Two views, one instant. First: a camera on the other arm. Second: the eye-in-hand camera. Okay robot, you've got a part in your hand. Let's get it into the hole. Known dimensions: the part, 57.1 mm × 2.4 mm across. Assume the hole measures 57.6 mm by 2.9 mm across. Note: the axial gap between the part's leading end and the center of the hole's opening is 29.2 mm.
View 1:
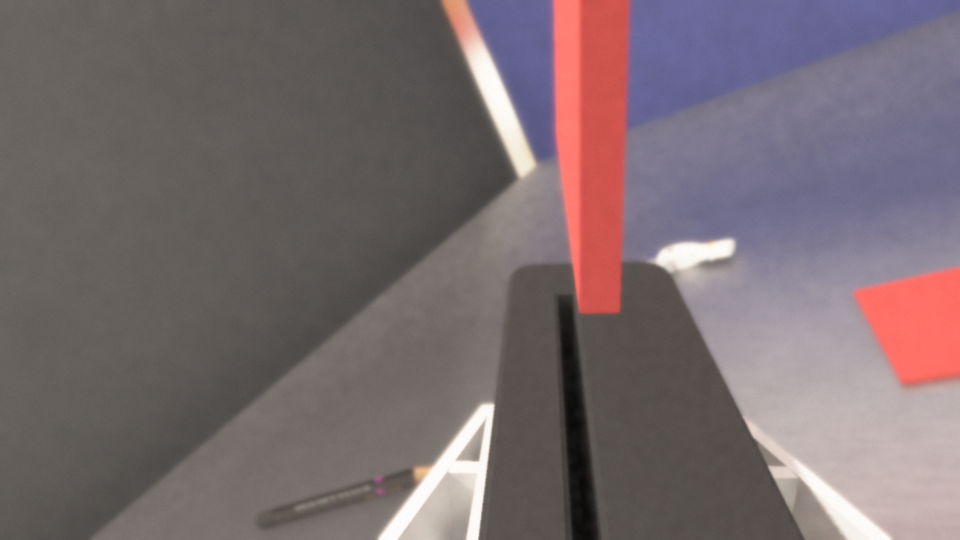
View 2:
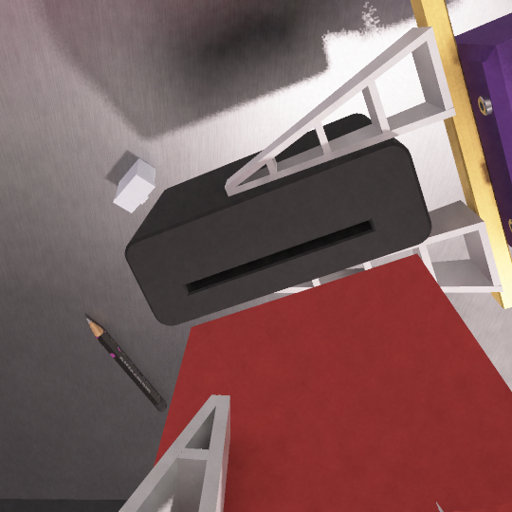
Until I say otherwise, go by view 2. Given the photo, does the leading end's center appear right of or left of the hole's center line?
right
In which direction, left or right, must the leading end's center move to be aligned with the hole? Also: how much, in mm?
left, 5.6 mm
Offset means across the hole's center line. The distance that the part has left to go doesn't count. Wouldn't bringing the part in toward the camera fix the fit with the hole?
No
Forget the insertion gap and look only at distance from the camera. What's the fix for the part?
Move it away from the camera.
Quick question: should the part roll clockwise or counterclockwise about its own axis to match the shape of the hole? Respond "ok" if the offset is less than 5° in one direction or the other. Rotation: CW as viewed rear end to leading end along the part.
ok
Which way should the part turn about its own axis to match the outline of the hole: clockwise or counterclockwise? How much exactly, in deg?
0°
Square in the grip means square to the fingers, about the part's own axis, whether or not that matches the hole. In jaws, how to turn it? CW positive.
+22°
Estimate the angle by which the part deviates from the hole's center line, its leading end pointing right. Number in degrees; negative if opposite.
0
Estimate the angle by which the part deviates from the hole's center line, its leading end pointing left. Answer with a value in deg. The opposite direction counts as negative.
0
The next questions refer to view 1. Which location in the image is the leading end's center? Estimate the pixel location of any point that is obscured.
(574, 188)
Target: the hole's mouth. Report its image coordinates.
(573, 384)
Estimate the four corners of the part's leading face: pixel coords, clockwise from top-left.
(556, 138), (572, 137), (619, 314), (579, 315)
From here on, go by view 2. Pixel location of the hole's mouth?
(275, 258)
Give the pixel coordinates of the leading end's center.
(299, 296)
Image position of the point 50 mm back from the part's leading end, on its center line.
(316, 434)
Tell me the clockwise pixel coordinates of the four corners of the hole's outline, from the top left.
(184, 285), (369, 220), (372, 229), (188, 293)
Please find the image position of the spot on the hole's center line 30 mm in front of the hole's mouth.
(276, 304)
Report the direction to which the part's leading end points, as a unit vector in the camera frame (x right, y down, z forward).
[0.12, -0.37, 0.92]
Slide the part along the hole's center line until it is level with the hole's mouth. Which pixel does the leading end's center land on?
(294, 252)
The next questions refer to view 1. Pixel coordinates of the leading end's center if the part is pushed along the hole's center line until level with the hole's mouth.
(574, 411)
